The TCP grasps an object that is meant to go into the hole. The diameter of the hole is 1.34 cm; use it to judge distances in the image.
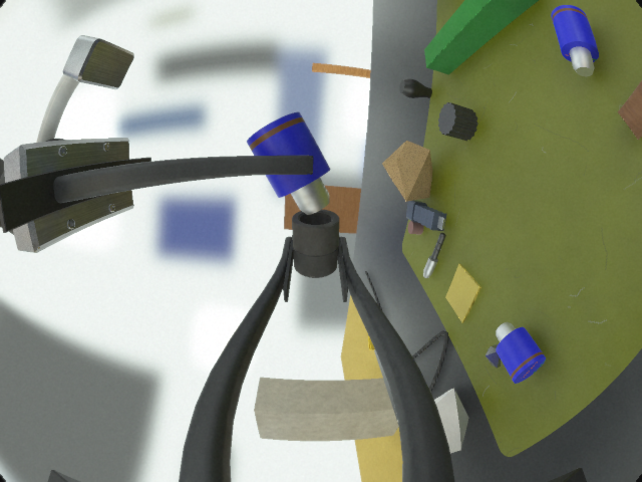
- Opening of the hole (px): (315, 217)
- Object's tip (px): (317, 208)
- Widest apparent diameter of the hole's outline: 32 px
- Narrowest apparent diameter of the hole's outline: 13 px
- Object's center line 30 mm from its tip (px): (280, 140)
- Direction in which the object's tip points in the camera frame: [0.46, 0.82, 0.32]
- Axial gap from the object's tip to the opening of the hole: 0.005 m
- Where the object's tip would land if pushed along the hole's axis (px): (317, 219)
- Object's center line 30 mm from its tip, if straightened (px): (318, 131)

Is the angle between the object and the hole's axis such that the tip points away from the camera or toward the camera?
Toward

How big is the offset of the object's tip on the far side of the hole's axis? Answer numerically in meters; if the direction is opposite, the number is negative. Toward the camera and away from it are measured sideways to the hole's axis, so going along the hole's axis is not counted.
-0.002

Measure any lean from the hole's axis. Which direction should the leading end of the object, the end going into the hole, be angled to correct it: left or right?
left
